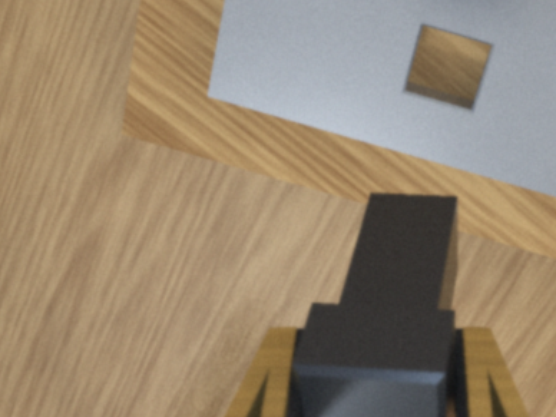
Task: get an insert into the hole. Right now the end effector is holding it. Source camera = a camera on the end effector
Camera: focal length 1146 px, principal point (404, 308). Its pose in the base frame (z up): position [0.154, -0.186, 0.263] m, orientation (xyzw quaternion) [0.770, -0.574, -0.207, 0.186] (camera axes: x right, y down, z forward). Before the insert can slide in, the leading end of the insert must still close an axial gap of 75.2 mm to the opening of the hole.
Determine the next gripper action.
Tilt the insert's back end 6 degrees toward the camera, pivoting on its tip. Twist it 16 degrees clockwise, as seen from its back end. Then push it straight in.

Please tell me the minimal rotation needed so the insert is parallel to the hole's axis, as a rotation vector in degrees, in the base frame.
[0, 6, 0]

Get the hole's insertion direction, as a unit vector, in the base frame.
[0.00, 0.00, -1.00]

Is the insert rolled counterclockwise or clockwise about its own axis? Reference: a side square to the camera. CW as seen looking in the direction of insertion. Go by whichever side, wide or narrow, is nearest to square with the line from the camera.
counterclockwise

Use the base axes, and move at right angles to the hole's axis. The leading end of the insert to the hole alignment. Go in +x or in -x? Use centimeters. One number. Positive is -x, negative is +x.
-0.02
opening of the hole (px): (447, 69)
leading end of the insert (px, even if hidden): (415, 228)
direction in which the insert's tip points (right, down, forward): [0.13, -0.61, 0.78]
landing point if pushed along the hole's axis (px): (448, 70)
